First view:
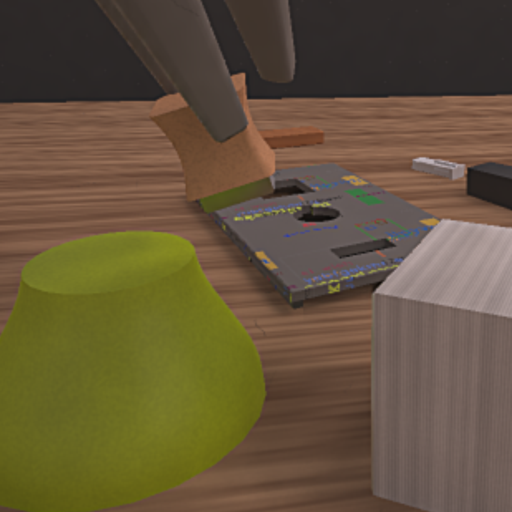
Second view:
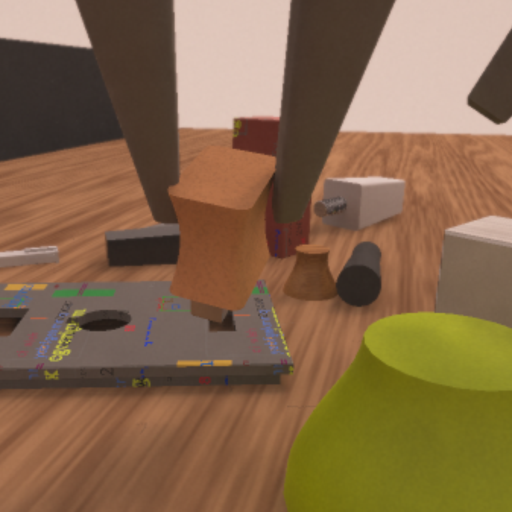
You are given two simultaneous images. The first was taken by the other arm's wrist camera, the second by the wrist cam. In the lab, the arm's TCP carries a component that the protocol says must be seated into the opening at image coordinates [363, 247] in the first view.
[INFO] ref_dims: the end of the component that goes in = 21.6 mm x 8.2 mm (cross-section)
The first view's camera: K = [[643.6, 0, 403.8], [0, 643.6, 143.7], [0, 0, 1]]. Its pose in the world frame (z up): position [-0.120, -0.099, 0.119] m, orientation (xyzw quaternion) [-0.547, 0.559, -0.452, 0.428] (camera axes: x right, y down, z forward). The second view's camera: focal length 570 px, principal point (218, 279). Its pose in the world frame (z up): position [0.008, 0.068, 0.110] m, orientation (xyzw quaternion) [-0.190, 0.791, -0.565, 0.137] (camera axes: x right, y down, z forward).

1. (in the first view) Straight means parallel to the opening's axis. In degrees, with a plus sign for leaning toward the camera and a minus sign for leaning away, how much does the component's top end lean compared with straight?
+9°

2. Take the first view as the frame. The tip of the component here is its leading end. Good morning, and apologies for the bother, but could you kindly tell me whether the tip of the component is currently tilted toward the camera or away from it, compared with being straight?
Away

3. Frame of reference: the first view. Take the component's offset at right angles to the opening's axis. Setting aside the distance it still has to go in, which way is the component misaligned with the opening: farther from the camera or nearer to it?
Nearer

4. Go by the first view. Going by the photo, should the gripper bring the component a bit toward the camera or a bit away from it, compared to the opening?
A bit away from the camera, 14 mm.

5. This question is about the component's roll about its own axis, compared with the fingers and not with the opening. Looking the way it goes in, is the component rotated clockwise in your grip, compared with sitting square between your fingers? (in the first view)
Yes

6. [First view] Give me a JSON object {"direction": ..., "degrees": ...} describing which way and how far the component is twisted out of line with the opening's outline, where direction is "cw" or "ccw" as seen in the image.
{"direction": "cw", "degrees": 22}

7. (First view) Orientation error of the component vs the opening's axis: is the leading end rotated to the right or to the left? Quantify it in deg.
Right, 17 degrees

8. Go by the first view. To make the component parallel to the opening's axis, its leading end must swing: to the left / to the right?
Left
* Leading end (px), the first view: (241, 197)
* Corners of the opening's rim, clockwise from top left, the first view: (328, 249), (385, 238), (397, 246), (340, 258)
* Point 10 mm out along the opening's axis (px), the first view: (363, 220)
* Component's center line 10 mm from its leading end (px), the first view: (229, 169)
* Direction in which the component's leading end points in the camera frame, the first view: [0.25, 0.88, 0.40]
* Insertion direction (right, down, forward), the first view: [-0.02, 0.97, 0.22]
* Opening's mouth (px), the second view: (221, 318)
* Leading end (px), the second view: (220, 295)
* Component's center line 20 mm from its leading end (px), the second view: (224, 230)
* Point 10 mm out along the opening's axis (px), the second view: (221, 290)
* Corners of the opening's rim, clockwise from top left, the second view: (207, 306), (232, 306), (236, 331), (209, 331)
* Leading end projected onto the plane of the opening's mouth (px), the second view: (220, 376)
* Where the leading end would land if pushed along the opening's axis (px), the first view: (244, 270)

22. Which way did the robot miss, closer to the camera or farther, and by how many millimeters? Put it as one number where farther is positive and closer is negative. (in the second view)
-41 mm

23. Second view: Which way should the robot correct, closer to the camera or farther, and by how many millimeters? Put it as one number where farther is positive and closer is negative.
+41 mm

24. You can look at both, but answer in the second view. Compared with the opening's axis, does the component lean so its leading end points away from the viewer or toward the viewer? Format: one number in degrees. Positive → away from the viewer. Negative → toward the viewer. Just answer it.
19

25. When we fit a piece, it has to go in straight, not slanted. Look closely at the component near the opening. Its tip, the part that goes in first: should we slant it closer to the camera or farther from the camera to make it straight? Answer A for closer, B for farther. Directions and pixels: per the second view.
A
